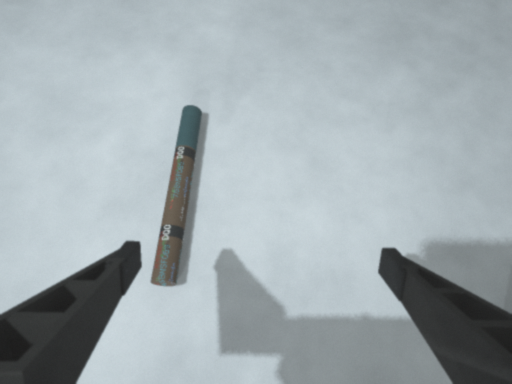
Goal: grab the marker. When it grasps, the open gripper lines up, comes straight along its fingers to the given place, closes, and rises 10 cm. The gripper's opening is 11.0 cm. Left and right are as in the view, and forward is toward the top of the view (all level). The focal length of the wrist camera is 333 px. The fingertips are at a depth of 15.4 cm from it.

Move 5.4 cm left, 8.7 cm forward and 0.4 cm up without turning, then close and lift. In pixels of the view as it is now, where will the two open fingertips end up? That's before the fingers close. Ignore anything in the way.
(68, 100) and (263, 108)

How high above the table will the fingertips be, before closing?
7.5 cm

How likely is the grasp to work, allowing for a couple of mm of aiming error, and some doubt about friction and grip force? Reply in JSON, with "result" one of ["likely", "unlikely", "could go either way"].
{"result": "unlikely"}

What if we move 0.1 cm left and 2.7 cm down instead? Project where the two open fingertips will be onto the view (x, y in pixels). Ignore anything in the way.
(152, 270) and (358, 274)

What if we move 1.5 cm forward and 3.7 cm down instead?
(161, 249) and (351, 254)

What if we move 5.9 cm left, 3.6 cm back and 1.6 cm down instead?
(0, 344) and (252, 347)
